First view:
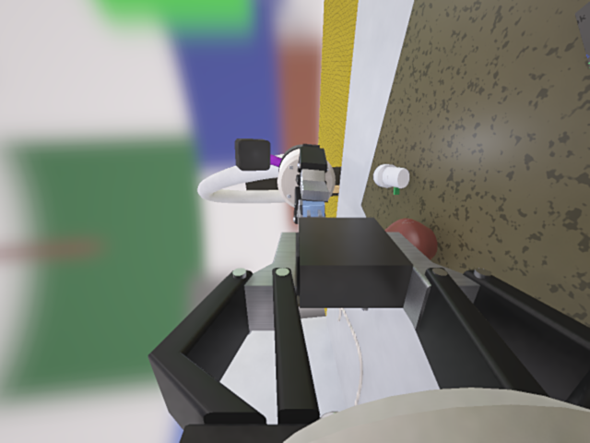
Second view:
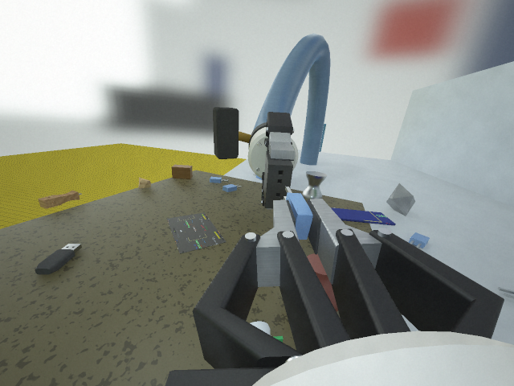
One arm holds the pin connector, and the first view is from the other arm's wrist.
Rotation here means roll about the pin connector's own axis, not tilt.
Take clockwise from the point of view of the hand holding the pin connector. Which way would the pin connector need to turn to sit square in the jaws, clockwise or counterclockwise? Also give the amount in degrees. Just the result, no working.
counterclockwise, 8.1 degrees
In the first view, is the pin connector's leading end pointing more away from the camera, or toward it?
toward
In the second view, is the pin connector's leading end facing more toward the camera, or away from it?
away
